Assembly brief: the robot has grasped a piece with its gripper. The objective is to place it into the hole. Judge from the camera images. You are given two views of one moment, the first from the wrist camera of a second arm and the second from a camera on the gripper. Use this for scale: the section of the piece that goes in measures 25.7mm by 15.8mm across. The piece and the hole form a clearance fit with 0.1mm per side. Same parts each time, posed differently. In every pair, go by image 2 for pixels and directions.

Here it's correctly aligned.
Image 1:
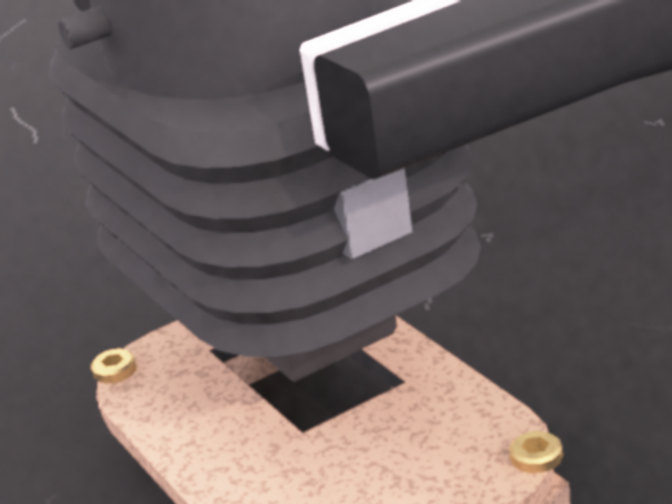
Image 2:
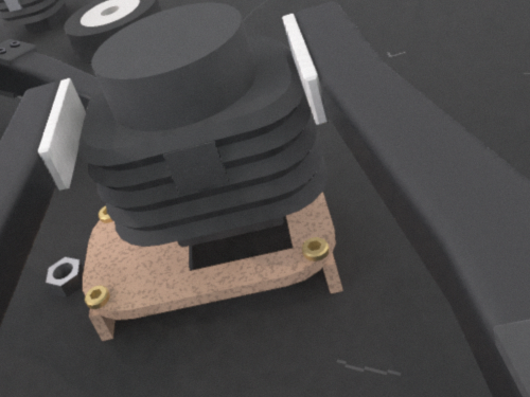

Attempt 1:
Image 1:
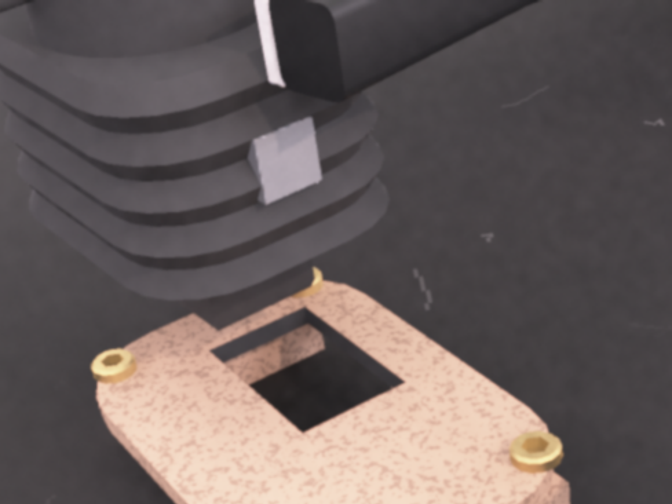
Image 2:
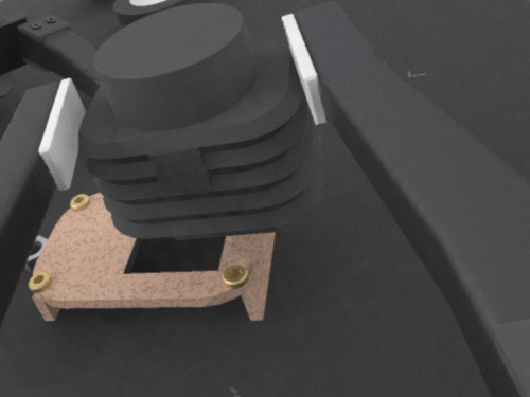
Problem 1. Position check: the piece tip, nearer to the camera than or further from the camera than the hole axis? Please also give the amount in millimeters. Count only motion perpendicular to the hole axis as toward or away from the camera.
Nearer, 4.9 mm

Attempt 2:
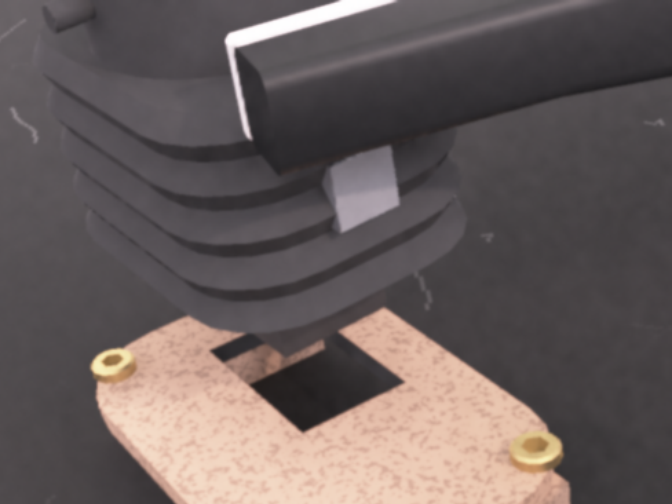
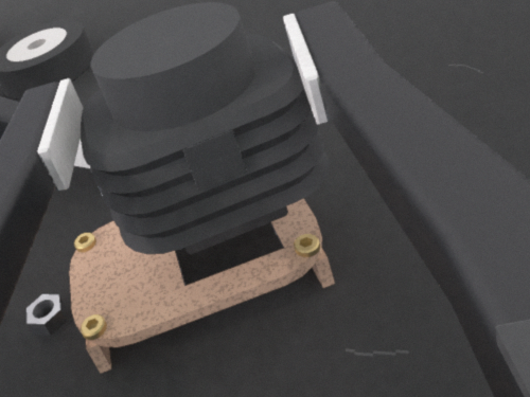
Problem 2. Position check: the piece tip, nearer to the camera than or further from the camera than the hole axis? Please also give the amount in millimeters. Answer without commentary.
Nearer, 0.7 mm

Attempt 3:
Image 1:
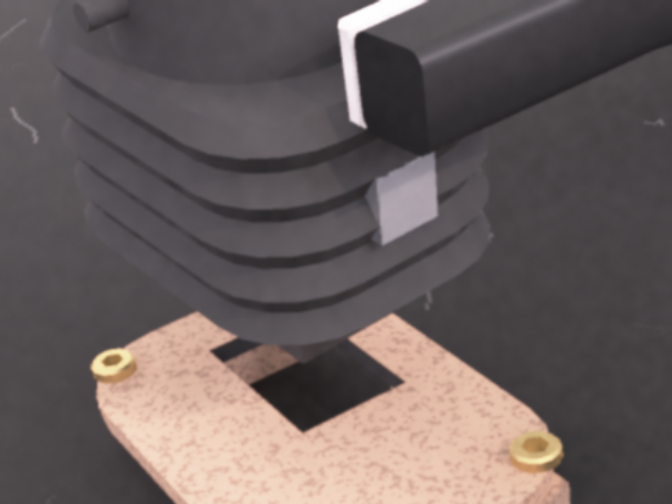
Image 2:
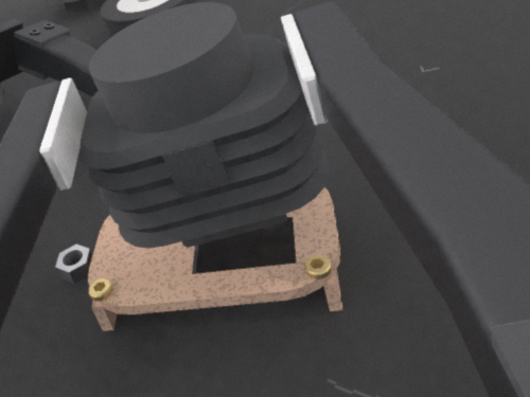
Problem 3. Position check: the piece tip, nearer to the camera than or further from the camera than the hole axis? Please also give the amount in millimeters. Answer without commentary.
Nearer, 0.1 mm
